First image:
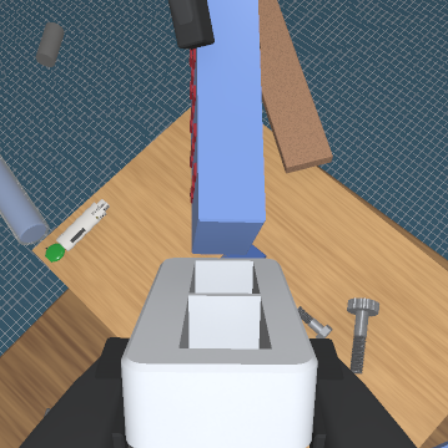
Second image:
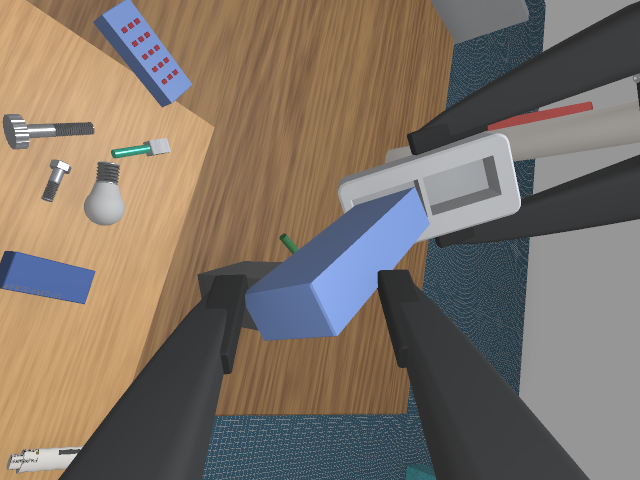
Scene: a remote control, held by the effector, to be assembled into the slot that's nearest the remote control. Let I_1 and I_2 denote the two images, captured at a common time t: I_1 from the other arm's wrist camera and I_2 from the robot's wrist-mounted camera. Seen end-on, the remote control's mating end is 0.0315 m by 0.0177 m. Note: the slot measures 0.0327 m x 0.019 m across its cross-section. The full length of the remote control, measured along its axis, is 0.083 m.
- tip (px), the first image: (225, 239)
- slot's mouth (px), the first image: (224, 275)
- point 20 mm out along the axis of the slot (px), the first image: (224, 208)
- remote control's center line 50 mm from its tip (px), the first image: (222, 85)
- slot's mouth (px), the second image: (389, 208)
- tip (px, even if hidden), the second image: (391, 213)
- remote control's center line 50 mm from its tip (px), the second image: (337, 265)
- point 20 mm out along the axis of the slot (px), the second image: (394, 219)
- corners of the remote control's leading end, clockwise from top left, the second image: (357, 205), (414, 187), (428, 222), (371, 236)
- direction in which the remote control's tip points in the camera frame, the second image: [0.52, -0.42, 0.74]
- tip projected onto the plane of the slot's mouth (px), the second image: (389, 208)
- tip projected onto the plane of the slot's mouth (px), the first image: (224, 275)
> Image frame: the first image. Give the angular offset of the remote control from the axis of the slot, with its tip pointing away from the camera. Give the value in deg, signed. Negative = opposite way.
-30.9
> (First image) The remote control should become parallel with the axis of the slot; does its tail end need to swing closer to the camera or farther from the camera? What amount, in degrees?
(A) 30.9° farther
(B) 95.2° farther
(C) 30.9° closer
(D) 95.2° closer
C
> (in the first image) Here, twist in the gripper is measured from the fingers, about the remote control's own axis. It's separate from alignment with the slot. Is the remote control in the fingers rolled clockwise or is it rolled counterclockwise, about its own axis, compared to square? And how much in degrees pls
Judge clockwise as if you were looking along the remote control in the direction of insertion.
counterclockwise, 28.0°
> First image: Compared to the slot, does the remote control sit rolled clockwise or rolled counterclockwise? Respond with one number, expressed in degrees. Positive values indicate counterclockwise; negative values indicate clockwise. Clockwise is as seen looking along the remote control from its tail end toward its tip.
6.6
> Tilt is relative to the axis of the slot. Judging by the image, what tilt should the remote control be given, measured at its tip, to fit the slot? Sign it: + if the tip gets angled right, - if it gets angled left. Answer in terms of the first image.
-1.5°
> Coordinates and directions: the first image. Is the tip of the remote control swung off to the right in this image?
Yes.
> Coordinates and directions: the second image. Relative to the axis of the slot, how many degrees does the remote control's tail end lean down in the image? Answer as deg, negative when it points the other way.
10.7
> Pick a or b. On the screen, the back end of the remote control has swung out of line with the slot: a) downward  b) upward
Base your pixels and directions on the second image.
a
